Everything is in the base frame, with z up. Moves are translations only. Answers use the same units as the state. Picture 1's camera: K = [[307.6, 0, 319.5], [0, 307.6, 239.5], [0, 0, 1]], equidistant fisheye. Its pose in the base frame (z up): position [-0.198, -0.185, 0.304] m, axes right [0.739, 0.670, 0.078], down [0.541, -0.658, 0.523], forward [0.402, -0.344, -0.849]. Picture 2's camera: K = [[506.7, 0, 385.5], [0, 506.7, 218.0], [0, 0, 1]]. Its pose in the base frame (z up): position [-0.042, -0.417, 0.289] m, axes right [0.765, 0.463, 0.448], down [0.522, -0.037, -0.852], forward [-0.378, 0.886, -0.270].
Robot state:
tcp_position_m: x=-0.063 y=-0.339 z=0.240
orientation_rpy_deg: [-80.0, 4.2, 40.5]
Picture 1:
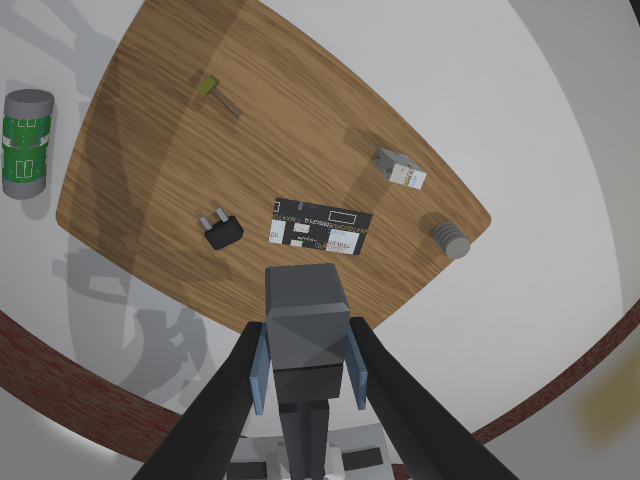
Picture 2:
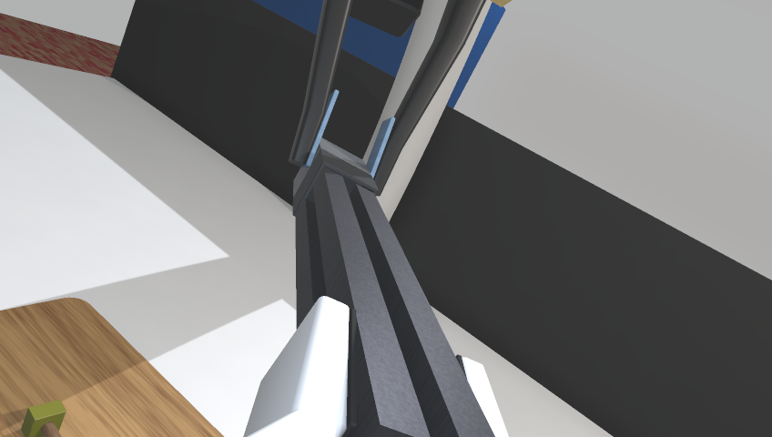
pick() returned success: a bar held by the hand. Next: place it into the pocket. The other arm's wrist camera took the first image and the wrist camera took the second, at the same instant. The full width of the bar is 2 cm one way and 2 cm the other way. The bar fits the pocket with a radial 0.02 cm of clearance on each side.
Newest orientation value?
[-80.0, 4.2, 40.5]
